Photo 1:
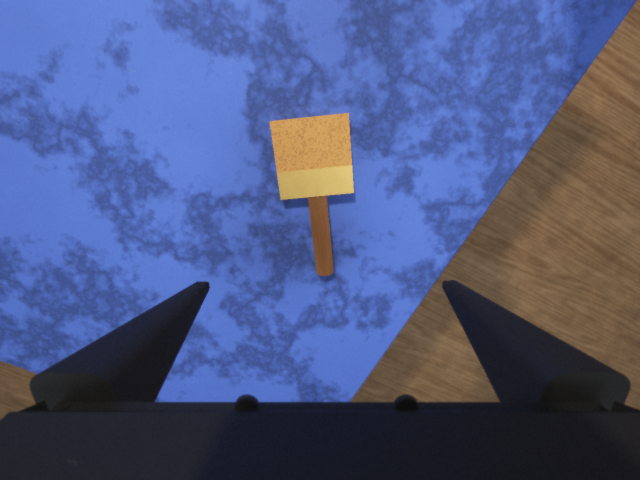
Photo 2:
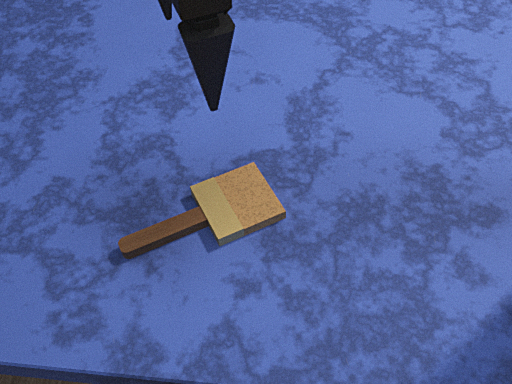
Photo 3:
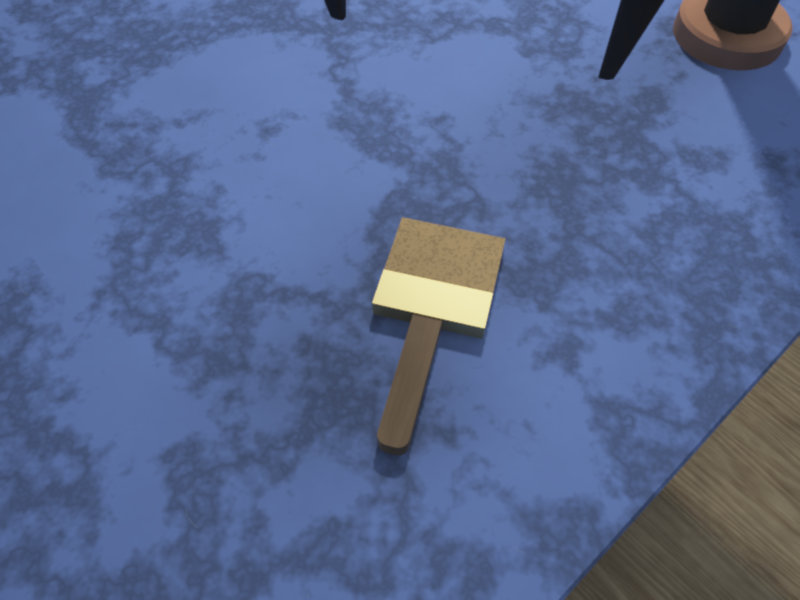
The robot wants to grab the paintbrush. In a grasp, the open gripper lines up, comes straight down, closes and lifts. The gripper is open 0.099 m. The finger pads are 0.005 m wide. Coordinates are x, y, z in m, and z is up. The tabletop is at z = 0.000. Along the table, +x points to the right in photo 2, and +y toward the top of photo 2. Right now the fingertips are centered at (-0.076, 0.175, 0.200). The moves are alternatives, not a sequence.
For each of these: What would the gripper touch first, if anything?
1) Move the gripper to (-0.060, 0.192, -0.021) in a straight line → The table
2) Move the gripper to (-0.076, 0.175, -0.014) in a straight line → The table
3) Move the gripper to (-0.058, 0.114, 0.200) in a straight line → Nothing
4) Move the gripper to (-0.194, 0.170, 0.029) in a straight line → Nothing
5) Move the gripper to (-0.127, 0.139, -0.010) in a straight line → The table
